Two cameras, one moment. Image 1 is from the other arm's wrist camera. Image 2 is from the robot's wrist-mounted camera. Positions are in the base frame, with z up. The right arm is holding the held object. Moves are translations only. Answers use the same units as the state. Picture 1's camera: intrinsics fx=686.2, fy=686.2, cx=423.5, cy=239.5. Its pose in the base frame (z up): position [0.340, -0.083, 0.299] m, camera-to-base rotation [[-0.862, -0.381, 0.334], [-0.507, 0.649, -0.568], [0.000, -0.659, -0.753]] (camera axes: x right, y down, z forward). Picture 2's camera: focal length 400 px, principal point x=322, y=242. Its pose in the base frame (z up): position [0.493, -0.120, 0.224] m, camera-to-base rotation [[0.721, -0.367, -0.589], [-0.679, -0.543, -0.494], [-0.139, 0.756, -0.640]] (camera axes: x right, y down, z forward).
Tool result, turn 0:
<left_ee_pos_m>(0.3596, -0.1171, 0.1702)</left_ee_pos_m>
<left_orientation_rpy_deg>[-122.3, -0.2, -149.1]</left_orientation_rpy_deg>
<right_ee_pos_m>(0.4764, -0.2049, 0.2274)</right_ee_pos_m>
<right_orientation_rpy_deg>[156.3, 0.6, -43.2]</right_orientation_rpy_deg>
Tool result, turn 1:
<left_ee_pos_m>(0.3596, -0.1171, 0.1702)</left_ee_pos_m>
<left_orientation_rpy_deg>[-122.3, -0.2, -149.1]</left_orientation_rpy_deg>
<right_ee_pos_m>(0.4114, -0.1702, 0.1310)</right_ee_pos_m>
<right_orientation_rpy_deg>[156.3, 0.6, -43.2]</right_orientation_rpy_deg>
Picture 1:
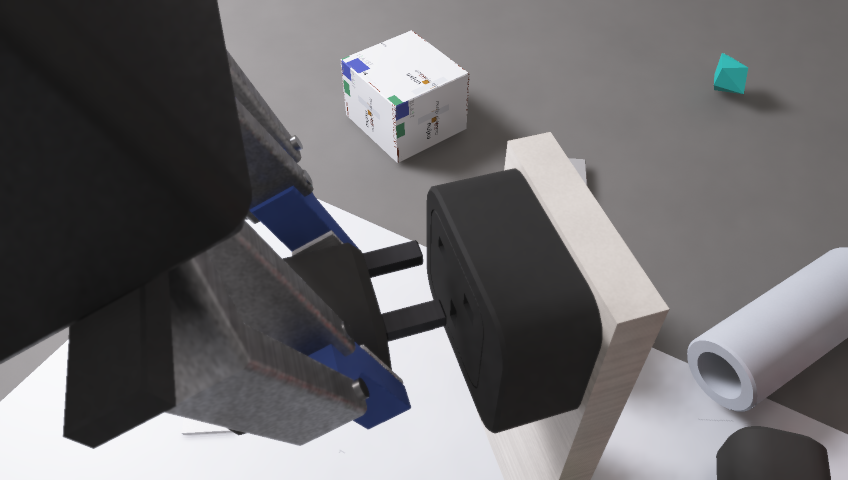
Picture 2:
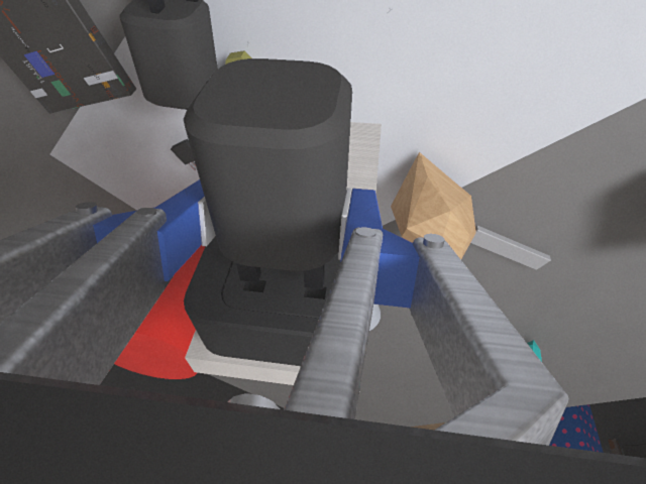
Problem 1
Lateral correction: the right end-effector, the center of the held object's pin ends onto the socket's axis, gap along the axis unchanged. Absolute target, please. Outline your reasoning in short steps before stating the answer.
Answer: Now at (0.4114, -0.1702, 0.1310)
Move by (0.0000, 0.0000, -0.0015)
x: 0.4114 + 0.0000 = 0.4114
y: -0.1702 + 0.0000 = -0.1702
z: 0.1310 - 0.0015 = 0.1295
Answer: (0.4114, -0.1702, 0.1295)
